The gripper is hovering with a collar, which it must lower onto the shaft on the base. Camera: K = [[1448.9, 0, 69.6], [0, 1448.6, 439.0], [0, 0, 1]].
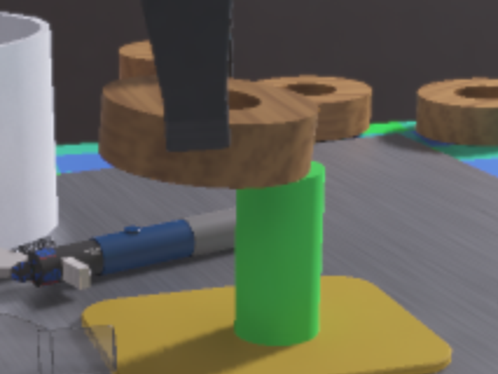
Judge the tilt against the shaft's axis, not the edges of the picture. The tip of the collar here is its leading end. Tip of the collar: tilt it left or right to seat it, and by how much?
Right by 6°

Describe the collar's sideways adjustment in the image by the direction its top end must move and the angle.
Left, 6°

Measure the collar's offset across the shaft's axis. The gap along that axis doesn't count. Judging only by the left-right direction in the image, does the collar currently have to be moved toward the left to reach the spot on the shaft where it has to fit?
No

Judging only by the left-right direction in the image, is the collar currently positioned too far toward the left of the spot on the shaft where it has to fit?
Yes

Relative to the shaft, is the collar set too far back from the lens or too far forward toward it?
Too far forward toward the lens, 8.2 mm.
